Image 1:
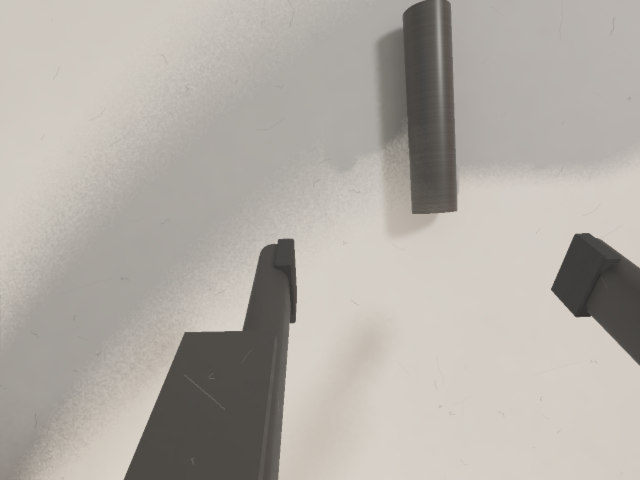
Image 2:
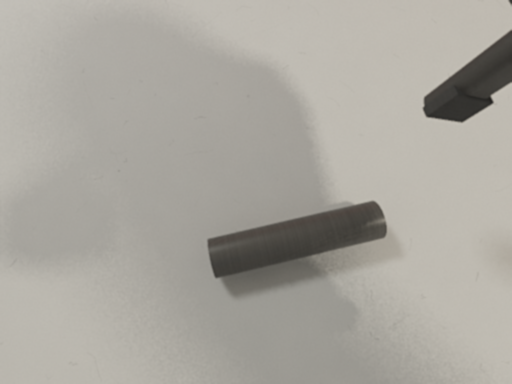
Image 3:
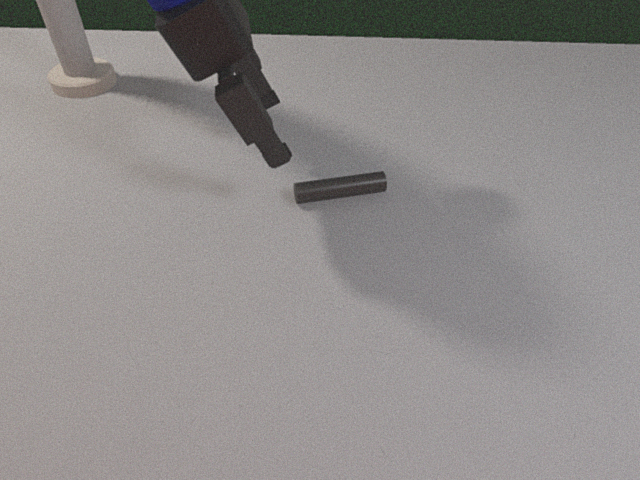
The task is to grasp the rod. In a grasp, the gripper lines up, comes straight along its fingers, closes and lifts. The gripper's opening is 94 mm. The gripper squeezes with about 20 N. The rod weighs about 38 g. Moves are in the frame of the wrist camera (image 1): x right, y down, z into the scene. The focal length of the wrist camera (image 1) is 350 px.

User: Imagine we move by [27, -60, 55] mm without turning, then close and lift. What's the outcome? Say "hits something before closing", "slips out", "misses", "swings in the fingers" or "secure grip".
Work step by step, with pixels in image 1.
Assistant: Open fingertips: [356, 141] and [539, 138]
Their height above the table: 14 mm
Way in: clear.
The fingers overlap it by 15 mm from their tips.
Width at the pads: 24 mm
Once gripped, the pads press on it about 10° from head-on.
Weight: about 38 g
Center of mass: [430, 115]
The pads can hold that.
Answer: secure grip

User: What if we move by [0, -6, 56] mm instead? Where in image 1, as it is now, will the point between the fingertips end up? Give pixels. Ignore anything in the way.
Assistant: [394, 245]

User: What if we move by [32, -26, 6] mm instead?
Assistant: [511, 192]

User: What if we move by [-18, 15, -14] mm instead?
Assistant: [385, 315]
